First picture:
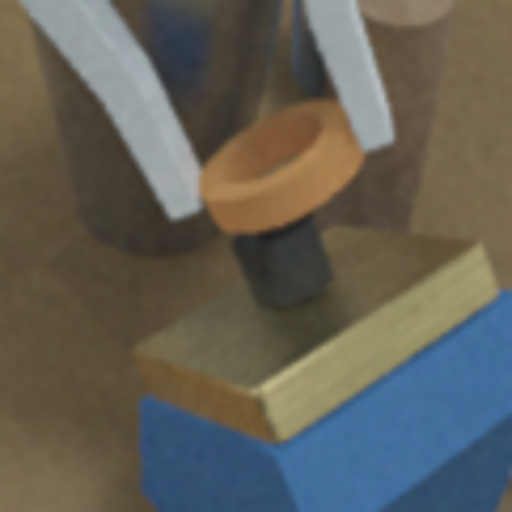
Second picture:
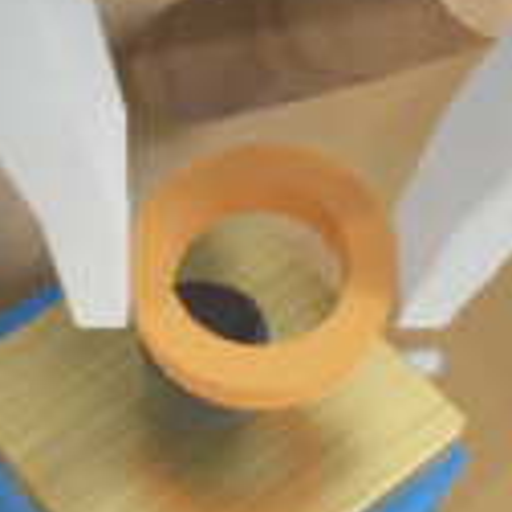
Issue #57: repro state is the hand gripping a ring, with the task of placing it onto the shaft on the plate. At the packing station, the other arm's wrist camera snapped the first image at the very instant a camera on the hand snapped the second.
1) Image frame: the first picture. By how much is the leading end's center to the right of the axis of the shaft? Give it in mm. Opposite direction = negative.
7.3
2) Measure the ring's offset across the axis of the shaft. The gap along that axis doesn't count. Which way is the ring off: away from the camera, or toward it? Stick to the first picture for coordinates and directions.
away
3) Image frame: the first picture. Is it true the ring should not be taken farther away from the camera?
Yes
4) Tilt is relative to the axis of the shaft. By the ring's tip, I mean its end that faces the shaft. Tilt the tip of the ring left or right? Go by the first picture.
Left
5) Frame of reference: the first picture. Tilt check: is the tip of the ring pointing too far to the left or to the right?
right
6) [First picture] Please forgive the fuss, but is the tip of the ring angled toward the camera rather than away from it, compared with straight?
No
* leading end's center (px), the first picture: [290, 181]
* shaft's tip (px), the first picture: [267, 220]
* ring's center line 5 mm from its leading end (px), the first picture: [279, 161]
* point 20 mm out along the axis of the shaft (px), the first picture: [229, 129]
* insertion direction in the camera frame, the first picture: [0.39, 0.88, 0.27]
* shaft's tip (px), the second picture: [205, 325]
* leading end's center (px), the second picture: [258, 288]
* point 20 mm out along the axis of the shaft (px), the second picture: [213, 236]
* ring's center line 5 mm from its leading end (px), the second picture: [258, 272]
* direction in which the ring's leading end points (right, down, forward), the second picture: [0.10, 0.34, 0.93]
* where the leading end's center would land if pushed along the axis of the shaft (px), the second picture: [254, 309]
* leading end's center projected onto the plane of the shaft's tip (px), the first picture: [299, 204]
